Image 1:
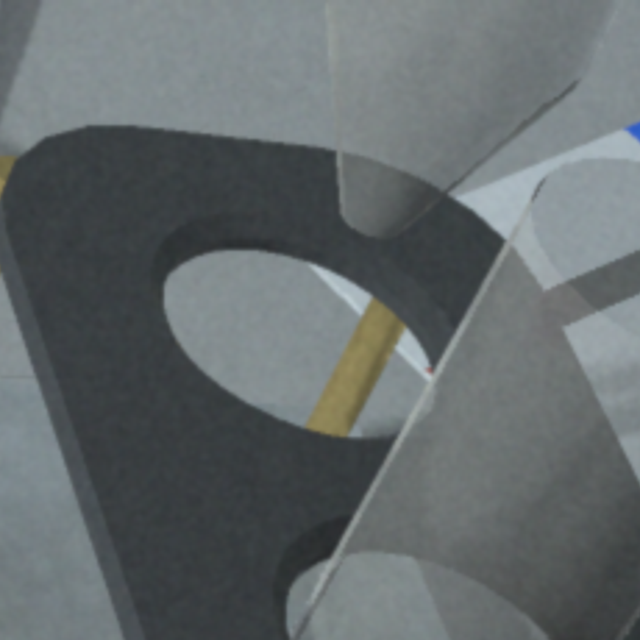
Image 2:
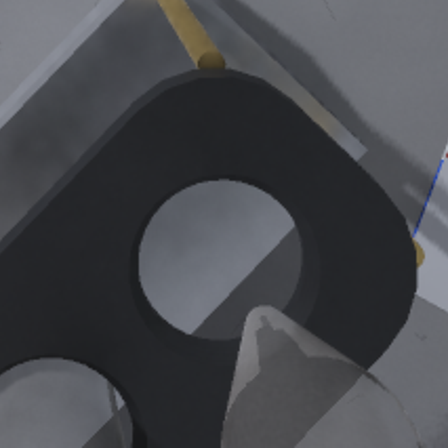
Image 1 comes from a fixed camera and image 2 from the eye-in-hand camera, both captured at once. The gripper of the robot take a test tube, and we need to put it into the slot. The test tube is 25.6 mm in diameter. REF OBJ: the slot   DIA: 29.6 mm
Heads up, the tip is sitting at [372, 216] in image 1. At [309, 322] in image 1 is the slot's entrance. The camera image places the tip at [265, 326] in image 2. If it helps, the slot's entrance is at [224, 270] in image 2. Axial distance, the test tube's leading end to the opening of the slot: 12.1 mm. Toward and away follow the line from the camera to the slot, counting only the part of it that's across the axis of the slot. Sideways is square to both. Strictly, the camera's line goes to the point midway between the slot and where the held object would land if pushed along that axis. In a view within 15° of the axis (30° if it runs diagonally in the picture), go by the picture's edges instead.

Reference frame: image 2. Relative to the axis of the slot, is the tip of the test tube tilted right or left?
right

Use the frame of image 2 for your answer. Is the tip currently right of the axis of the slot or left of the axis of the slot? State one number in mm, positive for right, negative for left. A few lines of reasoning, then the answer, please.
Tip at [265, 326], slot at [224, 270]
Gap along the axis ≈ 12.1 mm
Pushed straight in, it lands at [240, 271]
Its miss has a component of 13.8 px right
Scale that way ≈ 5.72 px/mm
Offset = 13.8 / 5.72 = 2.4 mm
Answer: 2.4

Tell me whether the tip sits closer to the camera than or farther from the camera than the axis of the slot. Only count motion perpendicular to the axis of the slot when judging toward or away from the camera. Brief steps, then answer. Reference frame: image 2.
Image 2: tip at [265, 326], slot at [224, 270]
Image 1: tip at [372, 216], slot at [309, 322]
Let g be the gap along the axis, d the offset away from image 2's camera, and s the offset to the right in image 2
s ≈ 2.4 mm
In image 2 it looks 8.5 mm out along the axis: 0.62 g + 0.79 d - 0.01 s = 8.5
In image 1 it looks 0.8 mm across the axis (right is positive): 0.98 d - 0.2 s = 0.8
Solving: g = 12.1 mm, d = 1.3 mm
Answer: farther

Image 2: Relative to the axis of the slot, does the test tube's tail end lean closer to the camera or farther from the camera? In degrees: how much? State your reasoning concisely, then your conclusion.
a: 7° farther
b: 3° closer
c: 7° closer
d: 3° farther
Tip at [265, 326]
20 mm back along its center line: [311, 436]
If it were straight, that would be at [319, 442]
The difference has a component of 8.9 px closer to the camera
At about 7.41 px/mm, that's 8.9 / 7.41 = 1.2 mm
Its tail end leans asin(1.2 / 20) = 3° that way, so its tip points farther from the camera
Answer: b
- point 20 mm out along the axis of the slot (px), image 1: [391, 160]
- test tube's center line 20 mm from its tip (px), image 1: [446, 45]
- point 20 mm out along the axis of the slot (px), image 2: [266, 366]
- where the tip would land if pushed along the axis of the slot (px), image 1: [323, 312]

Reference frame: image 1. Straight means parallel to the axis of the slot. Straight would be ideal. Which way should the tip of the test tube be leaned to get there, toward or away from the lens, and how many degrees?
Toward the lens, 3°

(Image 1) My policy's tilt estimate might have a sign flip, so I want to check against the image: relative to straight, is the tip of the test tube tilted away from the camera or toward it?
The tip is tilted away from the camera.

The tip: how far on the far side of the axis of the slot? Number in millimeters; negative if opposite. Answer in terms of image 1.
2.6

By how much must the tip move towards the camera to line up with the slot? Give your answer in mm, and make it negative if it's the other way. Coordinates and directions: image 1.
2.6
